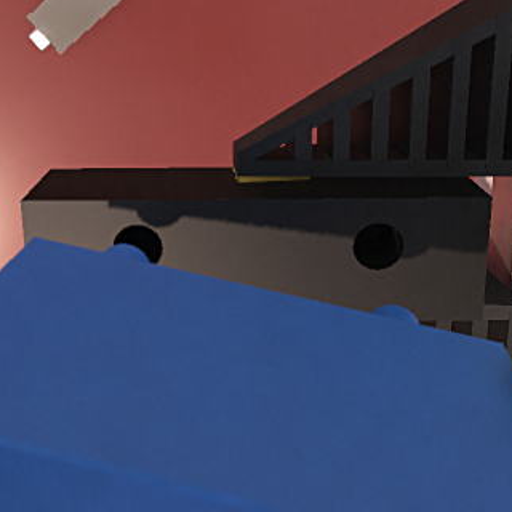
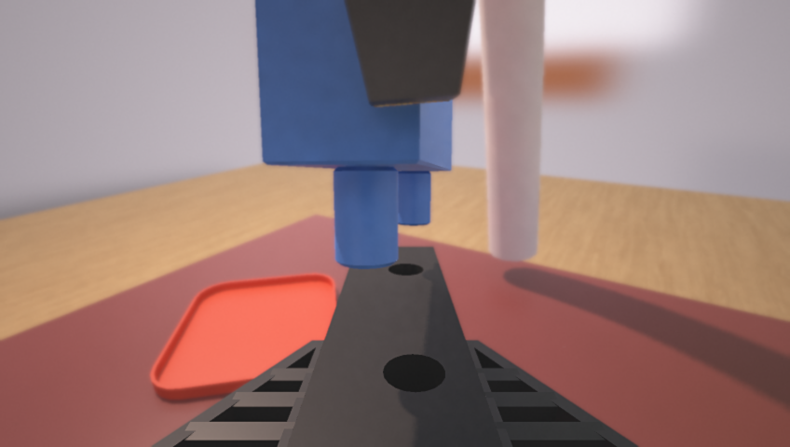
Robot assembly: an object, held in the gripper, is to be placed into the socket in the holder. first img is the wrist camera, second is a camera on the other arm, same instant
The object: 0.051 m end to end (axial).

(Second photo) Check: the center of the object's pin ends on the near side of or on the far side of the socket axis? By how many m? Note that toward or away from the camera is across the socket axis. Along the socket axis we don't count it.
0.0007 m to the far side
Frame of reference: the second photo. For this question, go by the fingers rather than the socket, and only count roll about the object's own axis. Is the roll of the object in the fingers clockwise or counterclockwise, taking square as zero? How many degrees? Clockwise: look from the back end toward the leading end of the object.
11° clockwise
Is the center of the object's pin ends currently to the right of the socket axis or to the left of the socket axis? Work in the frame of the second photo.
left
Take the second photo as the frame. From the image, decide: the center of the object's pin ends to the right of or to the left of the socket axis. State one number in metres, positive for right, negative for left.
-0.0025
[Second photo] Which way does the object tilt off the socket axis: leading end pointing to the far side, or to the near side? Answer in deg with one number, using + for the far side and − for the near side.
-6
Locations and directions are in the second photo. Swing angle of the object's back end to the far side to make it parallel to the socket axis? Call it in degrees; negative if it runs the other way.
-6
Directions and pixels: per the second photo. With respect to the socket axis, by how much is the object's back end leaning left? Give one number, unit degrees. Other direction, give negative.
0
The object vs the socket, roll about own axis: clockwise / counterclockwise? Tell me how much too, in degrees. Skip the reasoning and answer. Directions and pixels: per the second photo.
11° clockwise
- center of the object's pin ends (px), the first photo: x=256, y=297
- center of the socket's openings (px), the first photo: x=257, y=247
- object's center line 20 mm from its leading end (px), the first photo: x=245, y=370
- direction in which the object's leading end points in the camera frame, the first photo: [0.13, -0.23, 0.96]
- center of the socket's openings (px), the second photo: x=408, y=306
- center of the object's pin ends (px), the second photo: x=396, y=237
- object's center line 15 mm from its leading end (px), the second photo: x=396, y=160
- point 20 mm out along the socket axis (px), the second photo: x=409, y=209
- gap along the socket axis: 0.0143 m
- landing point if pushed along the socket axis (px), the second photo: x=396, y=304
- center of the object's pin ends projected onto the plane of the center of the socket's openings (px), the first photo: x=253, y=259
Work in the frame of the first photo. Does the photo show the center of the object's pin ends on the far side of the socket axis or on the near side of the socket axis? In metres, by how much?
0.0024 m to the far side
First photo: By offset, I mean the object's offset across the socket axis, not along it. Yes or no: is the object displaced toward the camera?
No
